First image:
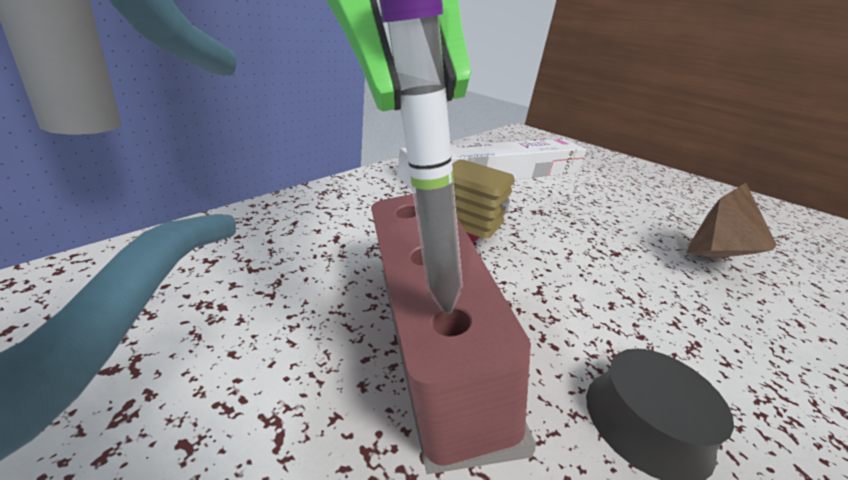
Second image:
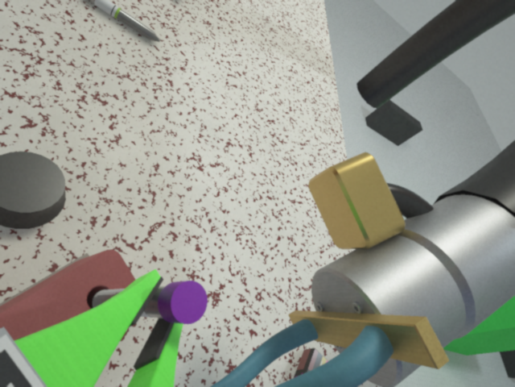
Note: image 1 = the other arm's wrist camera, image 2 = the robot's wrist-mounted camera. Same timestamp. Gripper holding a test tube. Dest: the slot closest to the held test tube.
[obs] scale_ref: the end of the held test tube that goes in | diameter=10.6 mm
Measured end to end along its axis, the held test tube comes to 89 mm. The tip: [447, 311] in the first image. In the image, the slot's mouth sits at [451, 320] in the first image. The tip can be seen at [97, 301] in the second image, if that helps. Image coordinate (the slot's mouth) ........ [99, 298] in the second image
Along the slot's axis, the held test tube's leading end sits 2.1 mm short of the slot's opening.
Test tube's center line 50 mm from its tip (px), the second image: [138, 301]
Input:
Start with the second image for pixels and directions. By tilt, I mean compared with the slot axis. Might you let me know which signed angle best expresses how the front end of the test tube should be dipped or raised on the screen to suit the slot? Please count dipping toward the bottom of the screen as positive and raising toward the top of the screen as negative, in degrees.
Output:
+2°
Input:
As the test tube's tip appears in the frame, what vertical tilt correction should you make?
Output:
Tip tilted down
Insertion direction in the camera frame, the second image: [-0.69, 0.25, 0.68]
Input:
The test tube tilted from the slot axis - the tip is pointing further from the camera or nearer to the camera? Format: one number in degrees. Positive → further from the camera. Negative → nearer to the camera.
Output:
3
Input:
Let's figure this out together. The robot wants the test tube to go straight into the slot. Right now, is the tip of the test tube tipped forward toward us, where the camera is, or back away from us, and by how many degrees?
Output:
Back away from us, 3 degrees.
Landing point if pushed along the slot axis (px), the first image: [448, 316]
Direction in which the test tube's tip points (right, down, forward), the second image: [-0.66, 0.23, 0.71]
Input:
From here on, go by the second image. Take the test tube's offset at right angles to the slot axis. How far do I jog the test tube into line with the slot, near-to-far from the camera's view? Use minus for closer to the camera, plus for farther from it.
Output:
+1.5 mm
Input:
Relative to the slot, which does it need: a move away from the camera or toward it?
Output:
away
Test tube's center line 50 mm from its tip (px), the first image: [429, 157]
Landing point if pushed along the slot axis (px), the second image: [96, 301]
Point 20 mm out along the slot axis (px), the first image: [446, 270]
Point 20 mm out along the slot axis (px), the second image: [115, 296]
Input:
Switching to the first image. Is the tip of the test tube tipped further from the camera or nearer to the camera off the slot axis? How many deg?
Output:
Nearer, 3 degrees
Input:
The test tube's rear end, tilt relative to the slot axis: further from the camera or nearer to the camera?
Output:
Further
